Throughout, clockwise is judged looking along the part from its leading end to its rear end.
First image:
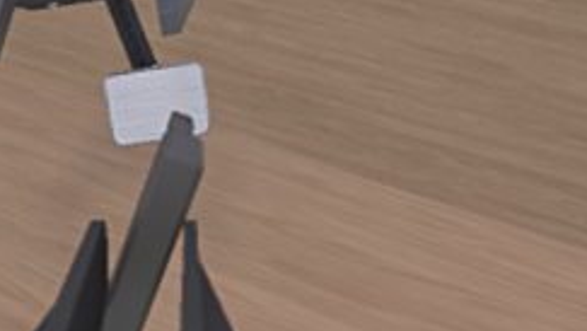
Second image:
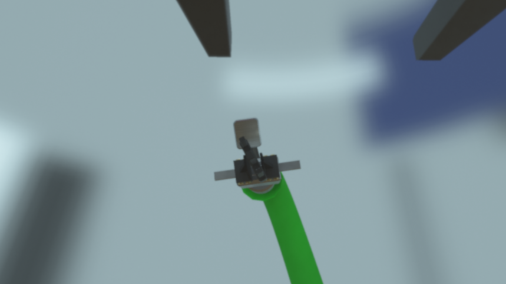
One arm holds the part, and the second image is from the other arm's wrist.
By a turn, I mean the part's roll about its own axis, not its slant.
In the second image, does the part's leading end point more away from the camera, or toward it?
Toward

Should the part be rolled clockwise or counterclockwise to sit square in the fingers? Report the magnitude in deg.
Clockwise, 20°
